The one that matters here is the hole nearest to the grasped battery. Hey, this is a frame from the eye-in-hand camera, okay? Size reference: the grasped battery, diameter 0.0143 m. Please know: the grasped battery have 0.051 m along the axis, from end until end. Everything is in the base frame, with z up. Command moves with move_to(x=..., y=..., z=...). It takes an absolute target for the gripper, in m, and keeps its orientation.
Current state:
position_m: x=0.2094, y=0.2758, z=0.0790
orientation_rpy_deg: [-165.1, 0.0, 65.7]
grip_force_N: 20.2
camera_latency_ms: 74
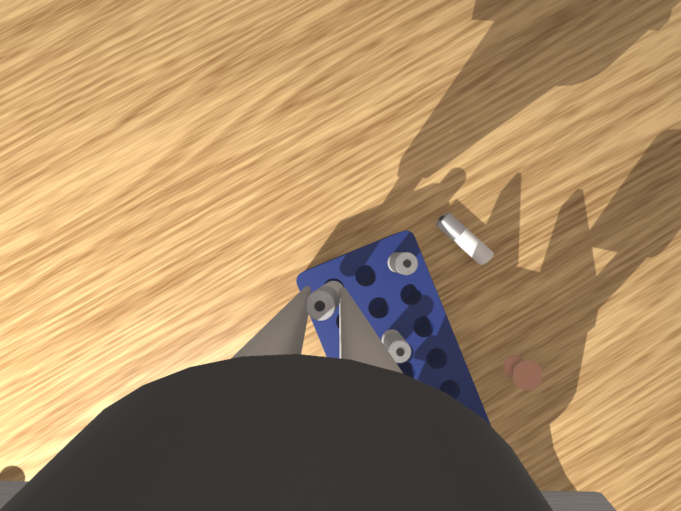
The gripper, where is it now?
x=0.2094, y=0.2758, z=0.0790
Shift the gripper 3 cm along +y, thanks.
move_to(x=0.2094, y=0.3058, z=0.0790)
